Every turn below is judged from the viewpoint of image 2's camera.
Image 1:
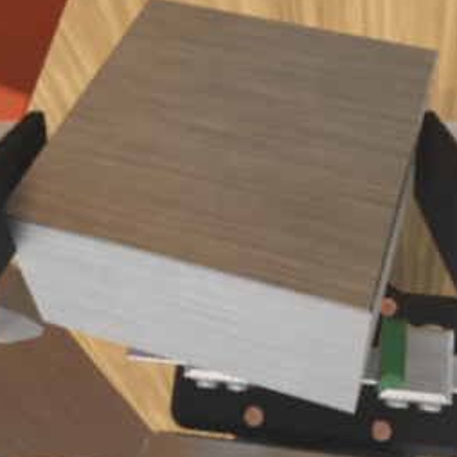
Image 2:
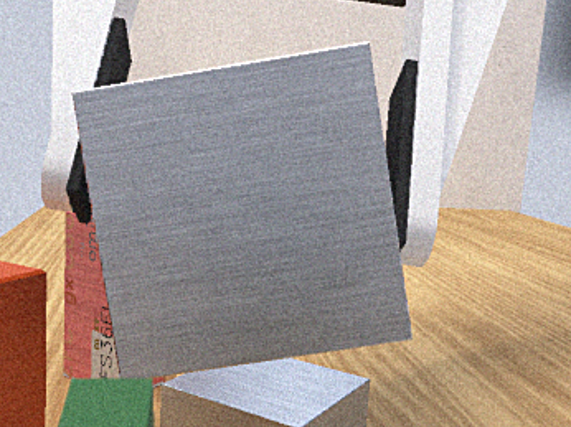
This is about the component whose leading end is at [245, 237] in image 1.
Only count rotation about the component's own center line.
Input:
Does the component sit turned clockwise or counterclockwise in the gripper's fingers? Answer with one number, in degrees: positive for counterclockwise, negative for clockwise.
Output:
18

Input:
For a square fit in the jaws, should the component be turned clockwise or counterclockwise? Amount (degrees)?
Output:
clockwise, 18°

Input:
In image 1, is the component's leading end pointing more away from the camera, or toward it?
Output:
away
